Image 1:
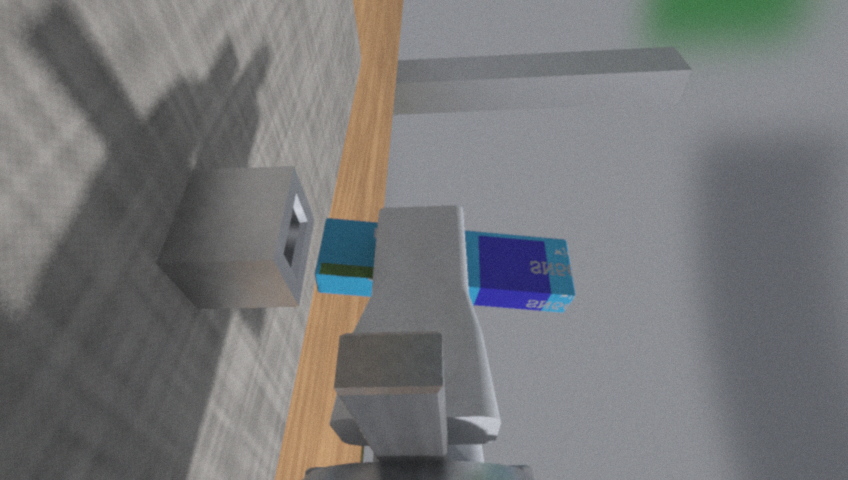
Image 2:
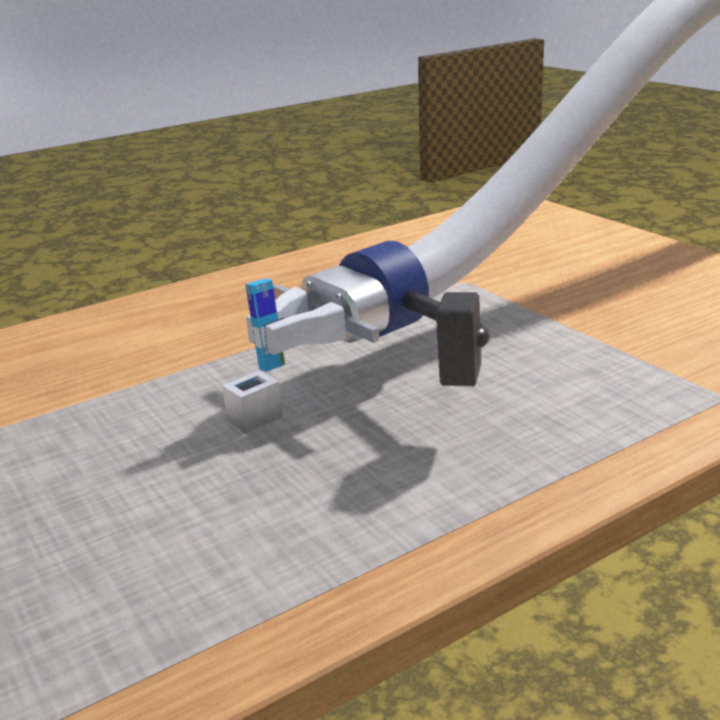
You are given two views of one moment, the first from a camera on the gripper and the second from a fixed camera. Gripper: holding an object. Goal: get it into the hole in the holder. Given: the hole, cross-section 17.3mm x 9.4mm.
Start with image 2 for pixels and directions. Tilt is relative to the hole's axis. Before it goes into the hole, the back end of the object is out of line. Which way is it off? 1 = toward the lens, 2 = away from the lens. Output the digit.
2
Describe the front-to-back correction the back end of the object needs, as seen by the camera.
Leaning toward the camera
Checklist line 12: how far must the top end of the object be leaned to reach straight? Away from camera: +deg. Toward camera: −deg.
-9°
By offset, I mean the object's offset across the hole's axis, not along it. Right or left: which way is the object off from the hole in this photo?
It's off to the right.
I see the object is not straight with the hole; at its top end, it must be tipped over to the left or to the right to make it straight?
It must be tipped to the right.
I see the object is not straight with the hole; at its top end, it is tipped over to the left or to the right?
It is tipped to the left.
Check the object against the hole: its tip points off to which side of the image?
Right
